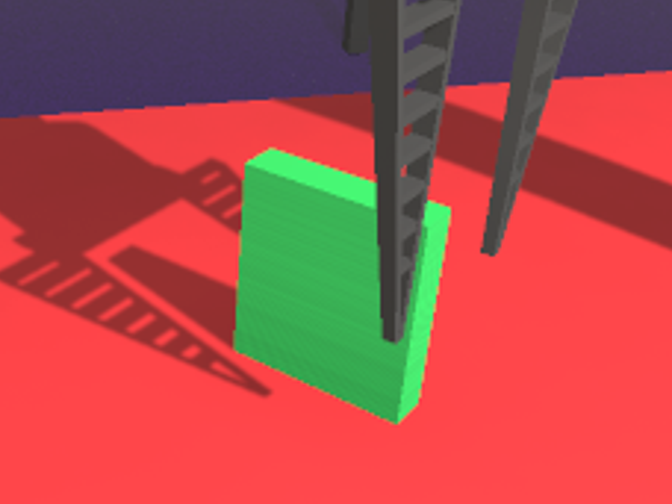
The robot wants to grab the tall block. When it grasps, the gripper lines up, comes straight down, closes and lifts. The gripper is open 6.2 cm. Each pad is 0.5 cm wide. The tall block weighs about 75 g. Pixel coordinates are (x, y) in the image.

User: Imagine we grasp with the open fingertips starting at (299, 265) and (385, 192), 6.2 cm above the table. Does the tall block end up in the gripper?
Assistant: Yes
